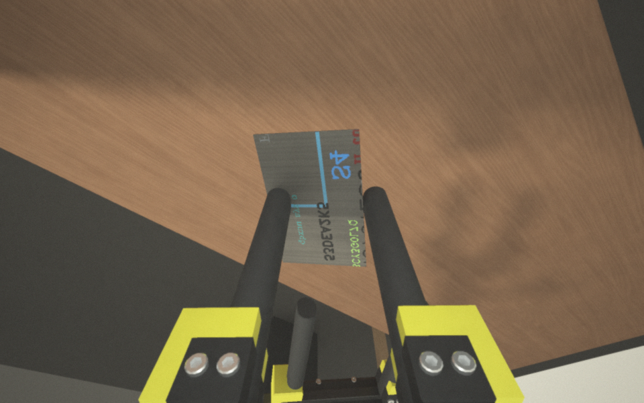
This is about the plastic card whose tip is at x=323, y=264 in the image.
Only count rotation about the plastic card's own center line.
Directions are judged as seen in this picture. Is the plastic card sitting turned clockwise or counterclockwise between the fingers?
clockwise
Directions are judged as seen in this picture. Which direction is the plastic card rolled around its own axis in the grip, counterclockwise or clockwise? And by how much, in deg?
clockwise, 11°
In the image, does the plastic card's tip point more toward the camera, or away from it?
away
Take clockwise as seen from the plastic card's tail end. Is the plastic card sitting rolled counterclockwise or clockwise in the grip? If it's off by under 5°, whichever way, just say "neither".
clockwise
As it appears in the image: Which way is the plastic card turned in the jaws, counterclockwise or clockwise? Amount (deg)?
clockwise, 11°
